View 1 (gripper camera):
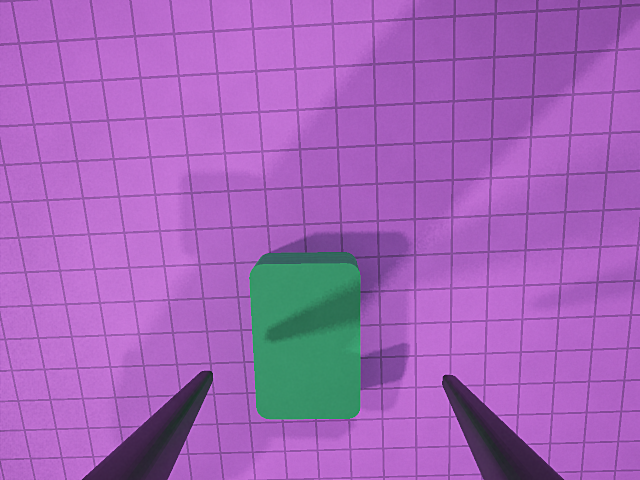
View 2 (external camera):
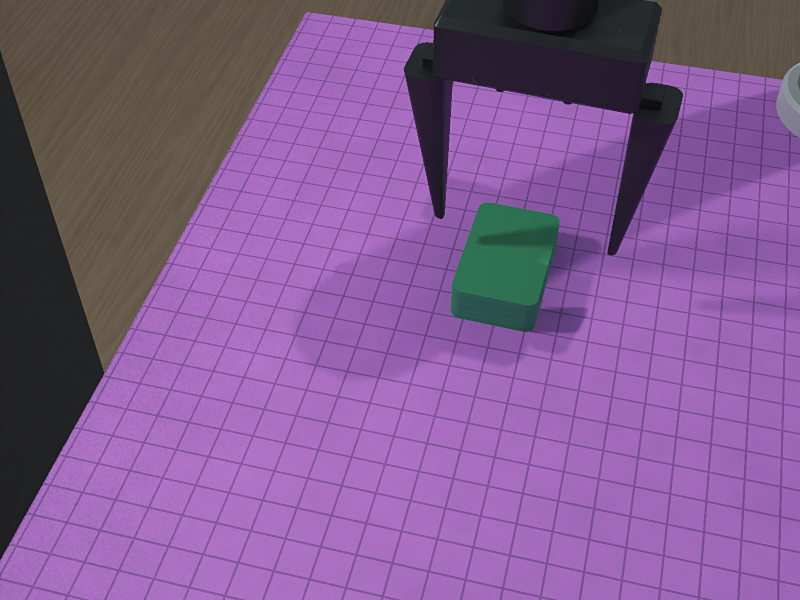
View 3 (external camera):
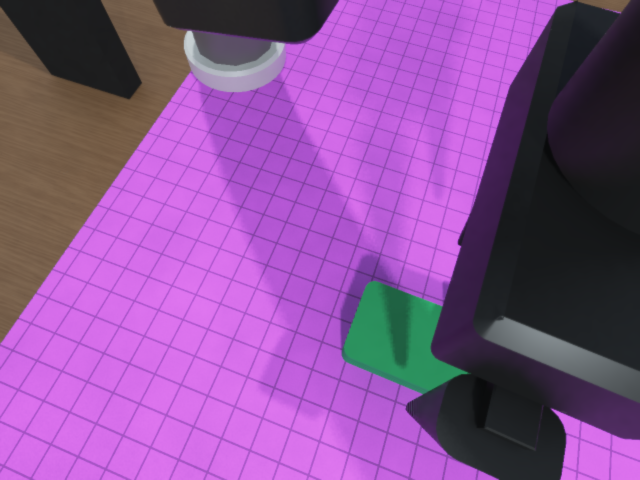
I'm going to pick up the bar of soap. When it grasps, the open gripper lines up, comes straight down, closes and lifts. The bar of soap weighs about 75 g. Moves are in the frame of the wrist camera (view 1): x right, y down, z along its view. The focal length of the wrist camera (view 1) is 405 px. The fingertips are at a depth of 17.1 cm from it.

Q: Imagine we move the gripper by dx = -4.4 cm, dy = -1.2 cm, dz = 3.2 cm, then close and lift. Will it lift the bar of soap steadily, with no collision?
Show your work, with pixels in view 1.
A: Open fingertips: (142, 331) and (335, 334)
Their height above the table: 1.3 cm
Way in: a finger hits the bar of soap at (343, 346).
Answer: No.

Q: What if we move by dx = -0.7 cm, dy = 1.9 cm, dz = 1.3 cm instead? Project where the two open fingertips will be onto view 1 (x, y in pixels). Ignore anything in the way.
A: (205, 407) and (418, 411)

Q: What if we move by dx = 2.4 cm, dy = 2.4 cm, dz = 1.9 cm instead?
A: (274, 414) and (481, 418)

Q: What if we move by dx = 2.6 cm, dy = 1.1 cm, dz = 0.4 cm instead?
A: (275, 397) and (500, 401)

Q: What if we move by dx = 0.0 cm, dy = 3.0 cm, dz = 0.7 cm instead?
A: (217, 438) and (437, 442)

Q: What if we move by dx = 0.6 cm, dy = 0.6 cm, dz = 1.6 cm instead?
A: (233, 378) and (443, 381)

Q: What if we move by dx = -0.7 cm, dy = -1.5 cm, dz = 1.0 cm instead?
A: (203, 336) and (420, 339)
